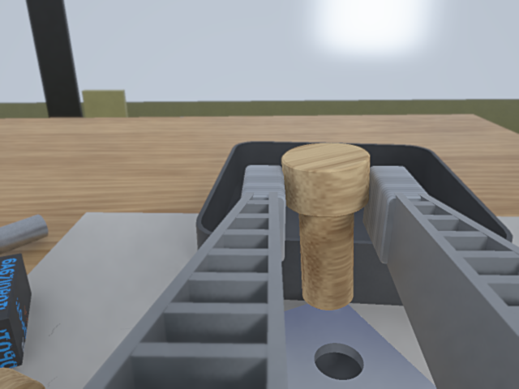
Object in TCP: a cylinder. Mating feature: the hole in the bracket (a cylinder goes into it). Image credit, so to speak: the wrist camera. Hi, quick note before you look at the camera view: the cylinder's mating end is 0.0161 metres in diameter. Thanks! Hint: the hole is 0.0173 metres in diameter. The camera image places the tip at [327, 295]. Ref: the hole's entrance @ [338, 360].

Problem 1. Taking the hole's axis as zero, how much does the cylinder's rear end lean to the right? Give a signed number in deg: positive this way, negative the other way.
-4
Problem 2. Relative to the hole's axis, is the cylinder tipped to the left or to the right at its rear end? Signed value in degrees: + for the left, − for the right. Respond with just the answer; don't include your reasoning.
+4
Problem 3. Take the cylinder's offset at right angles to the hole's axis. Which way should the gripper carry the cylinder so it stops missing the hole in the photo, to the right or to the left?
It should carry it to the right.
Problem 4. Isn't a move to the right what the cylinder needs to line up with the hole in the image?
Yes
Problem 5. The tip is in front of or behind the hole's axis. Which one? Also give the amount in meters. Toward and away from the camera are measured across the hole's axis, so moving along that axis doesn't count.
in front, 0.0024 m
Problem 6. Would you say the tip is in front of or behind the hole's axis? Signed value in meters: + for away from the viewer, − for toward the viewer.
-0.0024
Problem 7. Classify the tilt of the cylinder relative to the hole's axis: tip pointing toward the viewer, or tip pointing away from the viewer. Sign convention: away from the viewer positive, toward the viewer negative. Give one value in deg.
+1
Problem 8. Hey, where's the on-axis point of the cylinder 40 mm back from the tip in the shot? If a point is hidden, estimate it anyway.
[325, 181]
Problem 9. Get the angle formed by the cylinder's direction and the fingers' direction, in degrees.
90°
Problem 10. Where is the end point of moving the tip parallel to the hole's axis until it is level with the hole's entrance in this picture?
[322, 363]
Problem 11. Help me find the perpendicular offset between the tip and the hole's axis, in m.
0.0060 m
